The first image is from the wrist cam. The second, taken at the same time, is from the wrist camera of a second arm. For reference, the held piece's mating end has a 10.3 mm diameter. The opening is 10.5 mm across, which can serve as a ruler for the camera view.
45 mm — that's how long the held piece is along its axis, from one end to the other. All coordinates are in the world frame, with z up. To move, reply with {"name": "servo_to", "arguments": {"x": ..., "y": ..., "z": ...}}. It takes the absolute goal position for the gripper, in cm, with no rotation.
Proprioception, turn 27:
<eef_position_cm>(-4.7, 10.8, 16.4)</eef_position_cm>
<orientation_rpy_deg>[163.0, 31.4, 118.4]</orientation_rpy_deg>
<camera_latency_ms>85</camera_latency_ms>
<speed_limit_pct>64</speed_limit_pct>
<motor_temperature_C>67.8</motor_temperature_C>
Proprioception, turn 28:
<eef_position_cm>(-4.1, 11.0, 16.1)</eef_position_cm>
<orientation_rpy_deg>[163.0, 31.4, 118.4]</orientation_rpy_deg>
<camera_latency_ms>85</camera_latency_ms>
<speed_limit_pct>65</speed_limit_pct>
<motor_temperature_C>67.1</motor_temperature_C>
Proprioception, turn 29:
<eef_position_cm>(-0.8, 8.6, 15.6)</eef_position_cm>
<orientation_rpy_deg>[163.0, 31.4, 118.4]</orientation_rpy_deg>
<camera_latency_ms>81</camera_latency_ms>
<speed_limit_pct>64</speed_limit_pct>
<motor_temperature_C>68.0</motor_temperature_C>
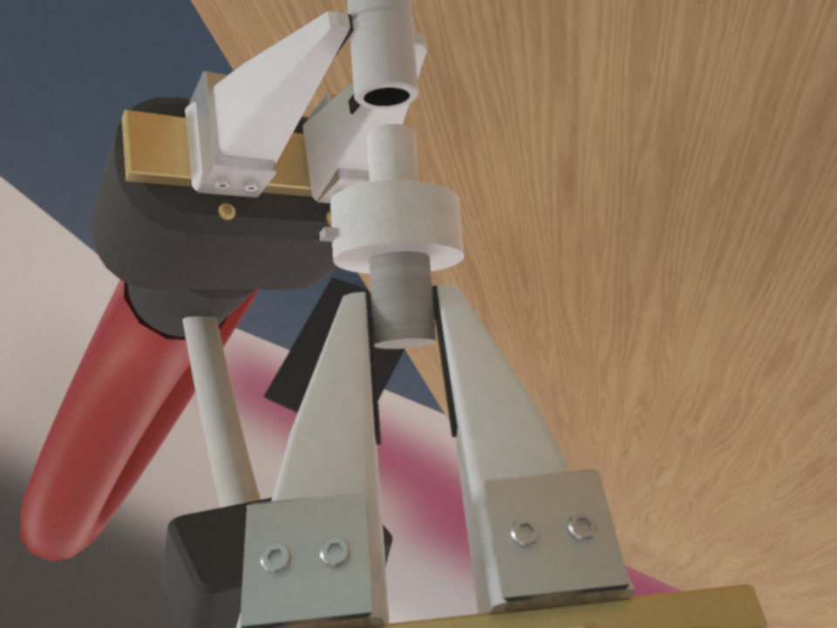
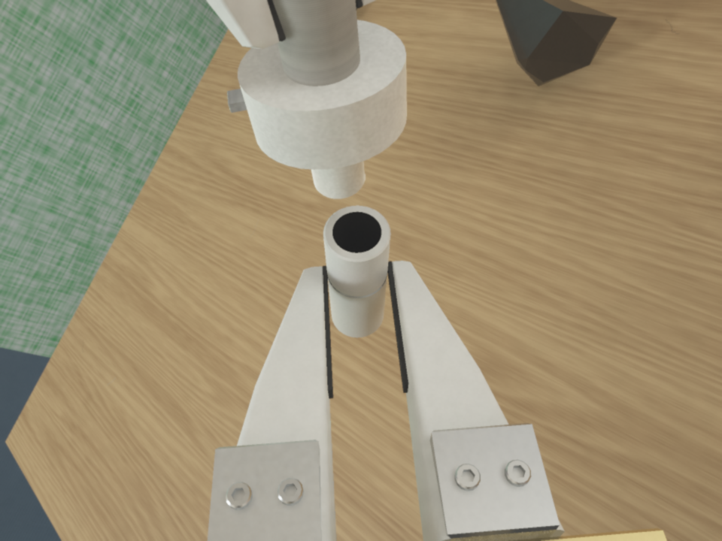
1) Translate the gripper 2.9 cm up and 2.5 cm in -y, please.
{"name": "servo_to", "arguments": {"x": -0.8, "y": 6.1, "z": 18.5}}

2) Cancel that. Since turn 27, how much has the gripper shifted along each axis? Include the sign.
(3.9, -2.2, -0.8)

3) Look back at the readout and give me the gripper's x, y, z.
(-0.8, 8.6, 15.6)
